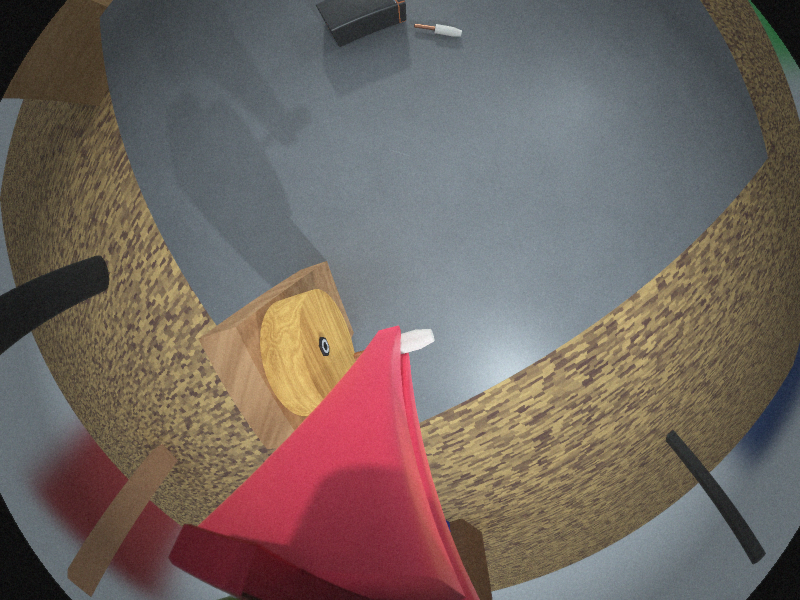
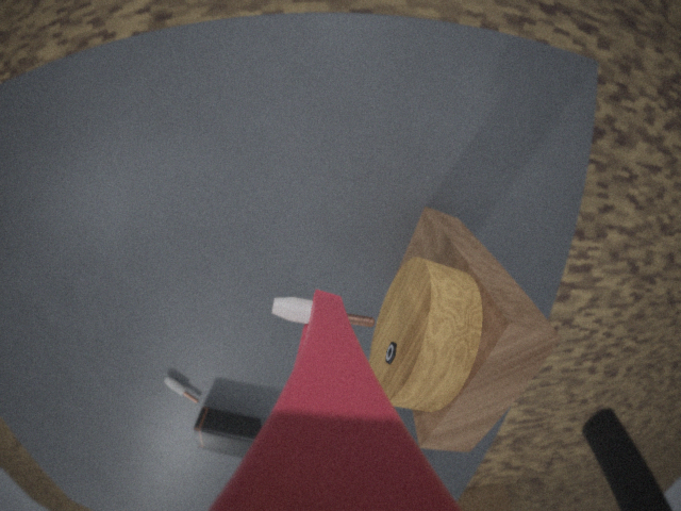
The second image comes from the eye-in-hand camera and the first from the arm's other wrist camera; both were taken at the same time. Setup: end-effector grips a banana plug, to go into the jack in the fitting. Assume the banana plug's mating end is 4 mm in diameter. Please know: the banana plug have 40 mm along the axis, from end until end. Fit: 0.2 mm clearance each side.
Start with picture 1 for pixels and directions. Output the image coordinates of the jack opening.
[325, 346]

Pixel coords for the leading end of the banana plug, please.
[355, 356]

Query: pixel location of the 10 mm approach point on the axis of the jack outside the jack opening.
[343, 341]

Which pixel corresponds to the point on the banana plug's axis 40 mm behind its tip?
[432, 335]

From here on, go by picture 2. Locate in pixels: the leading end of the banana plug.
[373, 322]

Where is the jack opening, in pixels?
[389, 352]

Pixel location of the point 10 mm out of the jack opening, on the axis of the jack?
[367, 347]

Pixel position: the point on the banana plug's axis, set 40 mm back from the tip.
[273, 305]

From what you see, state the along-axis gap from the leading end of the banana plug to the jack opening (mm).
11.2 mm

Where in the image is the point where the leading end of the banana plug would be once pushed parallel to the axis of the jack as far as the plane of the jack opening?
[398, 329]

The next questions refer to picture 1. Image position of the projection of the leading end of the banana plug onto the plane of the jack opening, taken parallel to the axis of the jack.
[335, 361]

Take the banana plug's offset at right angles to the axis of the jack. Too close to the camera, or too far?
Too far.

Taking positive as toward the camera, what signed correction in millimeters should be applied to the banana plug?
+7.1 mm

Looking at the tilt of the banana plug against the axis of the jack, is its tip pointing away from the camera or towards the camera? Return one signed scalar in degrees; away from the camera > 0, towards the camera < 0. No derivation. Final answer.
6

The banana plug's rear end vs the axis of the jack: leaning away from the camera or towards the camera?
Towards

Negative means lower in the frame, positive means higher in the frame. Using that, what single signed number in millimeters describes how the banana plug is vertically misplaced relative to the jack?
-8.4 mm

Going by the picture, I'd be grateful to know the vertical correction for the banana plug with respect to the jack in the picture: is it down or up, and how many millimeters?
Up, 8.4 mm

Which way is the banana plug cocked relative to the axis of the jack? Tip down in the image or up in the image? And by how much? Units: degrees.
Down, 2 degrees

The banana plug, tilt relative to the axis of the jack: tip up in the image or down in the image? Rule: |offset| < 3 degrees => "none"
none

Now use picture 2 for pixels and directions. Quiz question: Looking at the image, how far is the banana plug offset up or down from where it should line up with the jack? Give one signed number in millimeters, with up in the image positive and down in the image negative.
+10.4 mm
